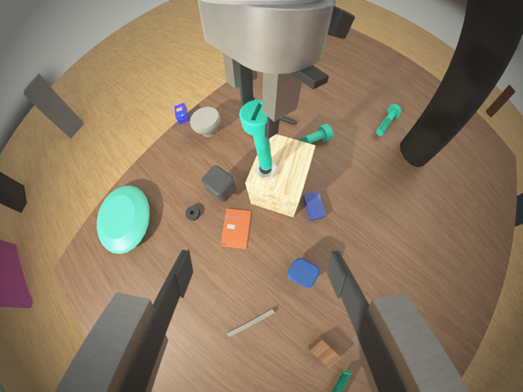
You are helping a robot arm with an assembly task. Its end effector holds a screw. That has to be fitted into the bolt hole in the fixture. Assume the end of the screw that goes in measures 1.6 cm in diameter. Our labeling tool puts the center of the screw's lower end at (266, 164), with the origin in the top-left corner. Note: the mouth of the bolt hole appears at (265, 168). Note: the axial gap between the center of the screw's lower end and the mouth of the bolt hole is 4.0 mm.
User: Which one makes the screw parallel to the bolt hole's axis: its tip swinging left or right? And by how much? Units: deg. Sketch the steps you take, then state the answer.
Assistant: Tip at (266, 164)
50 mm back along its center line: (262, 143)
If it were straight, that would be at (265, 142)
The difference has a component of 2.5 px left
At about 0.95 px/mm, that's 2.5 / 0.95 = 2.6 mm
Its top leans asin(2.6 / 50) = 3° that way, so its tip points right
So: Left, 3°
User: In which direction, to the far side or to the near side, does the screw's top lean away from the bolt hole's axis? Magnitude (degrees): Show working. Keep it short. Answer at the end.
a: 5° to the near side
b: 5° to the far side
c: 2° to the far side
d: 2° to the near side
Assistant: Tip at (266, 164)
50 mm back along its center line: (262, 143)
If it were straight, that would be at (265, 142)
The difference has a component of 1.2 px to the near side
At about 0.78 px/mm, that's 1.2 / 0.78 = 1.5 mm
Its top leans asin(1.5 / 50) = 2° that way, so its tip points to the far side
So: d
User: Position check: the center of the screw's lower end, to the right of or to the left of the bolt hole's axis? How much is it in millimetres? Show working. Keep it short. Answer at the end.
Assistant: Tip at (266, 164), bolt hole at (265, 168)
Gap along the axis ≈ 4.0 mm
Pushed straight in, it lands at (266, 166)
Its miss has a component of 0.7 px right
Scale that way ≈ 0.79 px/mm
Offset = 0.7 / 0.79 = 0.9 mm
So: Right, 0.9 mm
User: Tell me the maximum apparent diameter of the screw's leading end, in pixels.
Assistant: 12 px
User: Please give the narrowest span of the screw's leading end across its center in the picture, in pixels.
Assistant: 10 px
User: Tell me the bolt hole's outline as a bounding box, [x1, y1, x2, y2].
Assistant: [259, 162, 272, 174]
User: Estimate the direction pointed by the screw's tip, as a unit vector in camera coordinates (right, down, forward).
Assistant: [0.09, 0.32, 0.94]
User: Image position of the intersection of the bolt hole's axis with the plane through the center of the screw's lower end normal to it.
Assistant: (265, 166)
